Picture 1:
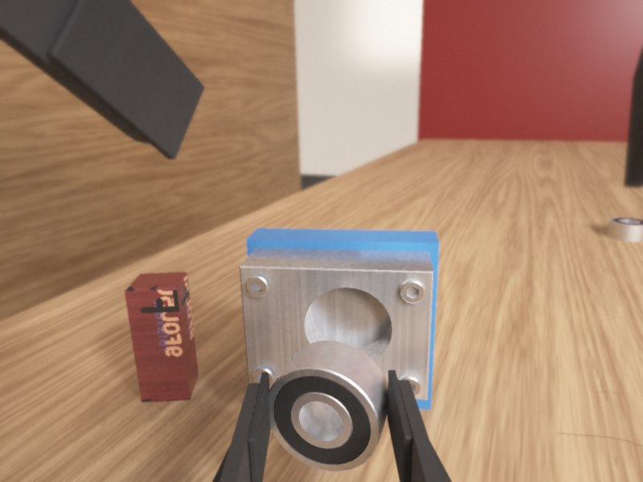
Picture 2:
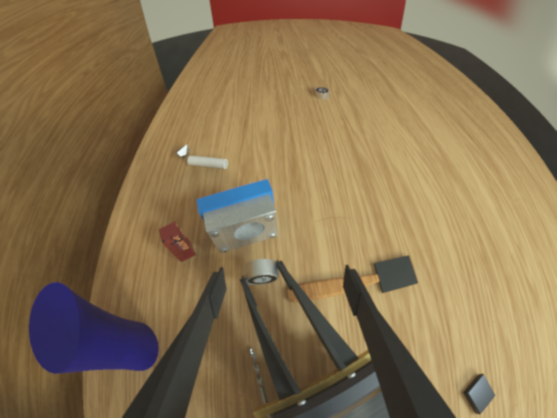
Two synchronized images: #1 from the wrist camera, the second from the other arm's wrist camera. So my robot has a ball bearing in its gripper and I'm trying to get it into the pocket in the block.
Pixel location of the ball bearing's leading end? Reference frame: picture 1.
(336, 389)

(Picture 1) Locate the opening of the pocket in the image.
(347, 328)

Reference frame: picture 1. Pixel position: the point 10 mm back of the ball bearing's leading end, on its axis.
(322, 416)

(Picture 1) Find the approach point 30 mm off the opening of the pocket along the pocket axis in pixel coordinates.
(335, 388)

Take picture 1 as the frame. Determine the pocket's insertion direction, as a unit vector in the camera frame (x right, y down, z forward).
[0.14, -0.29, 0.95]

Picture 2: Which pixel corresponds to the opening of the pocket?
(249, 231)

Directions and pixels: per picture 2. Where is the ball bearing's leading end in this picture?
(260, 265)

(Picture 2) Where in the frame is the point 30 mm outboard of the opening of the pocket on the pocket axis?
(259, 264)

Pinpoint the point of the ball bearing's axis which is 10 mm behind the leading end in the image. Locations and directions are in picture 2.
(262, 277)

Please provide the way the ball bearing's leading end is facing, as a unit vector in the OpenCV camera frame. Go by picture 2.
[-0.16, -0.81, 0.57]

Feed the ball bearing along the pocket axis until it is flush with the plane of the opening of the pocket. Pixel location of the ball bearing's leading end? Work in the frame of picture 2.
(249, 231)

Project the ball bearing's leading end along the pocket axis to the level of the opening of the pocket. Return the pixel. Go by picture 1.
(348, 328)

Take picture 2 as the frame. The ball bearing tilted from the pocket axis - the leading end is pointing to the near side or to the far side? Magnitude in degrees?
0°

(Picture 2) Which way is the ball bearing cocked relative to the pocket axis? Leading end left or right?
Right

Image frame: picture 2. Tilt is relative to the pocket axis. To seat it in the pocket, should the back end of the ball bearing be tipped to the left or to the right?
right
